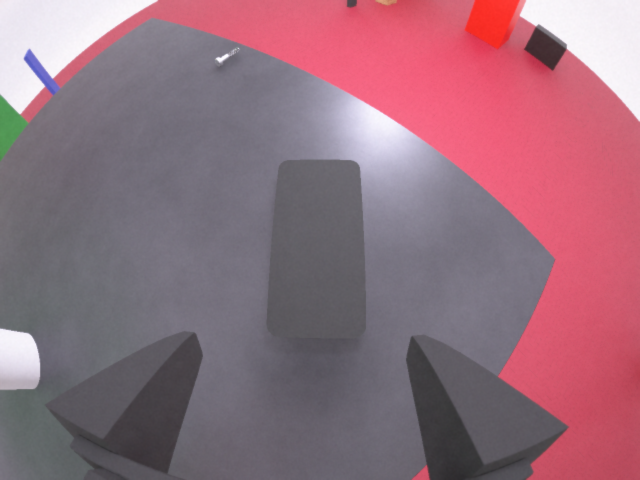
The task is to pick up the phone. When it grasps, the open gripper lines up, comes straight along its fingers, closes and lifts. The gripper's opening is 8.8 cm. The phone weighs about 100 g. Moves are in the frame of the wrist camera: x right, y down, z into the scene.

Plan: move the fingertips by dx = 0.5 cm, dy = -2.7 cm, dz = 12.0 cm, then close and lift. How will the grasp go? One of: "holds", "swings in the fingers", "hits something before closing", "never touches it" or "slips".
holds
